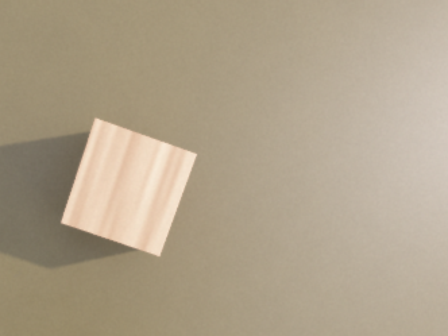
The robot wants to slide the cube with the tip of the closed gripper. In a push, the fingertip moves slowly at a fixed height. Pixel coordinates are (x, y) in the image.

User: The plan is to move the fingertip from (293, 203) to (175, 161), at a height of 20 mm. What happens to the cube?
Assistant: It slides, and turns counterclockwise by about 20° (seen from above).
